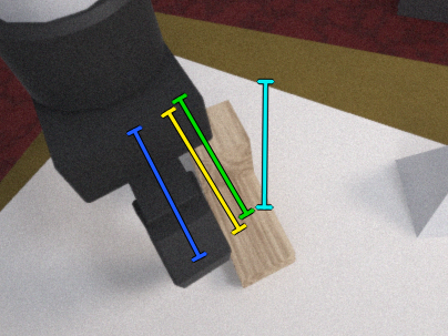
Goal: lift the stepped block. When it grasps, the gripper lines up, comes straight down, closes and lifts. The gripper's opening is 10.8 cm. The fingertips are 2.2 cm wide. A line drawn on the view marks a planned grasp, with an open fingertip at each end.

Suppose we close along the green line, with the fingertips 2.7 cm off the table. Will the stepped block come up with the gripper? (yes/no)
yes
